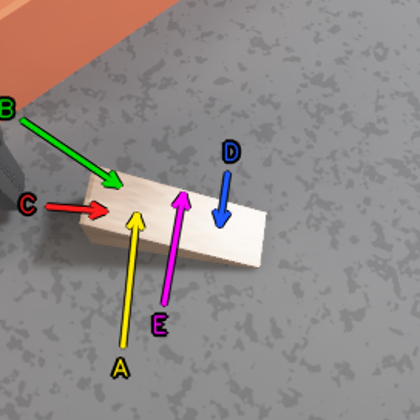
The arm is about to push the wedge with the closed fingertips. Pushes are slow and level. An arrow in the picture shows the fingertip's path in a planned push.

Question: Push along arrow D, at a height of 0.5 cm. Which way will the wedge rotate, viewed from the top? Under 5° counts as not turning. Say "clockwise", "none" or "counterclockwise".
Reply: clockwise
